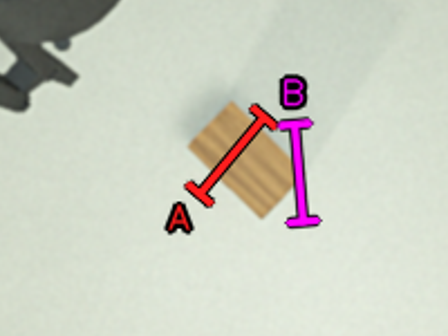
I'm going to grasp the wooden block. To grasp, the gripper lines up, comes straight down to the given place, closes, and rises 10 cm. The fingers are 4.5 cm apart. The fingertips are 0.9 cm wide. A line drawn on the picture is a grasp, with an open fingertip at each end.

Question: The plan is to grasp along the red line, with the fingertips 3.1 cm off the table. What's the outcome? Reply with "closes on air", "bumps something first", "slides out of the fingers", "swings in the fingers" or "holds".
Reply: holds
